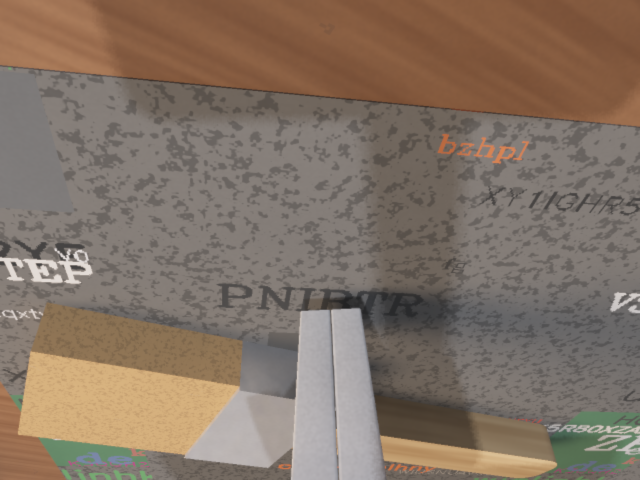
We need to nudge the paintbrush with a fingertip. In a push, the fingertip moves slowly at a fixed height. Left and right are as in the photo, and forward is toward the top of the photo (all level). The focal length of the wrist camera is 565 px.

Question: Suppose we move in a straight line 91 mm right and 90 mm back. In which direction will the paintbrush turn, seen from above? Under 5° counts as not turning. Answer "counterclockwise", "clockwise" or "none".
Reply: none
